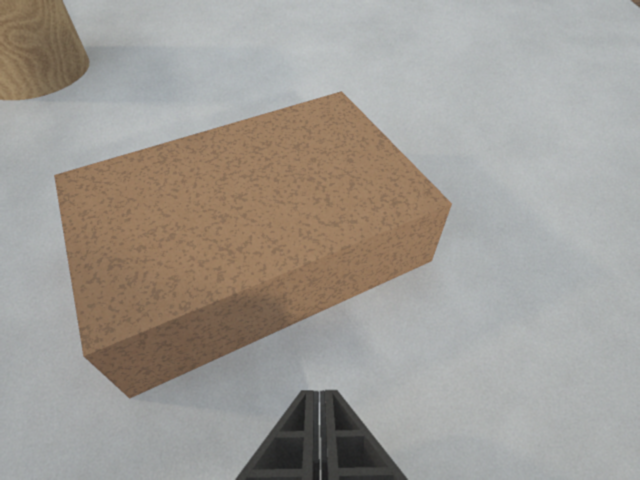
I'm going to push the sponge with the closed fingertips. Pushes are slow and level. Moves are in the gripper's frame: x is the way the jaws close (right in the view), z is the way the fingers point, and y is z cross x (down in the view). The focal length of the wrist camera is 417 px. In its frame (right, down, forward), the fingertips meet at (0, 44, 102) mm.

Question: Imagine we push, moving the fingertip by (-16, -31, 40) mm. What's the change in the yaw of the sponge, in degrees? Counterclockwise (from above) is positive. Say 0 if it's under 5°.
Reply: 0

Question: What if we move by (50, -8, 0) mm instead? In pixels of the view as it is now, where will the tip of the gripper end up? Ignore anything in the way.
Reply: (527, 386)

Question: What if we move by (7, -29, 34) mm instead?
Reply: (340, 265)

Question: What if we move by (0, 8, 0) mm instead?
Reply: (320, 448)
